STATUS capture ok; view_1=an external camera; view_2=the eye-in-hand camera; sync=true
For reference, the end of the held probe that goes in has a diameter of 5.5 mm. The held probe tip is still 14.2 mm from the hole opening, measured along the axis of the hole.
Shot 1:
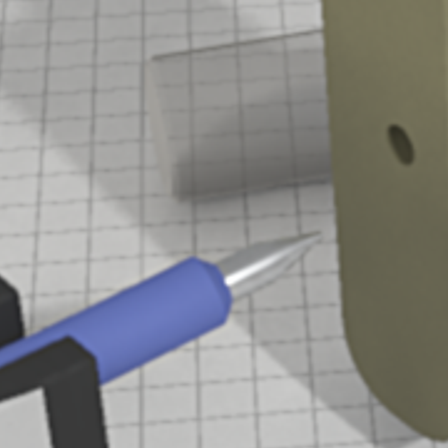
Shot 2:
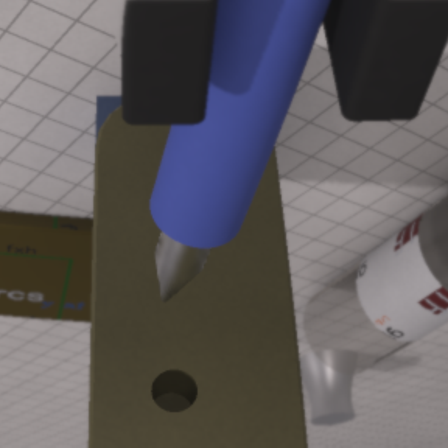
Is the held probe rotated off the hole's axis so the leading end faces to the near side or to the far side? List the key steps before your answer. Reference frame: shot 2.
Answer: Leading end at [164, 299]
30 mm back along its center line: [230, 112]
If it were straight, that would be at [176, 153]
The difference has a component of 51.4 px to the far side
At about 9.36 px/mm, that's 51.4 / 9.36 = 5.5 mm
Its rear end leans asin(5.5 / 30) = 11° that way, so its leading end points to the near side
Answer: Near side
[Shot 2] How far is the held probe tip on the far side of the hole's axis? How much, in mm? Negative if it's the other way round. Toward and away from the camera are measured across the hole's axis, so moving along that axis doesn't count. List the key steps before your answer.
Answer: Shot 2: leading end at [164, 299], hole at [174, 390]
Shot 1: leading end at [321, 234], hole at [400, 145]
Let g be the gap along the axis, d the offset away from shot 2's camera, and s the offset to the right in shot 2
s ≈ -2.4 mm
In shot 2 it looks 10.3 mm out along the axis: 0.31 g + 0.95 d + 0.03 s = 10.3
In shot 1 it looks 13.8 mm out along the axis: 0.87 g + 0.36 d + 0.34 s = 13.8
Solving: g = 14.2 mm, d = 6.3 mm
Answer: 6.3
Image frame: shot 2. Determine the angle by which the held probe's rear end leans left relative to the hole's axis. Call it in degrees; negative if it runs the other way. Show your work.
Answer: Leading end at [164, 299]
30 mm back along its center line: [230, 112]
If it were straight, that would be at [176, 153]
The difference has a component of 50.5 px right
At about 11.53 px/mm, that's 50.5 / 11.53 = 4.4 mm
Its rear end leans asin(4.4 / 30) = 8° that way, so its leading end points left
Answer: -8
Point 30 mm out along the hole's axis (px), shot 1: [207, 234]
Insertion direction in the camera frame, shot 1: [0.76, -0.39, 0.52]
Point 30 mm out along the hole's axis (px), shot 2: [188, 293]
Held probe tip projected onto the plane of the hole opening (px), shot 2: [160, 343]
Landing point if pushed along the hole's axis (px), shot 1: [410, 192]
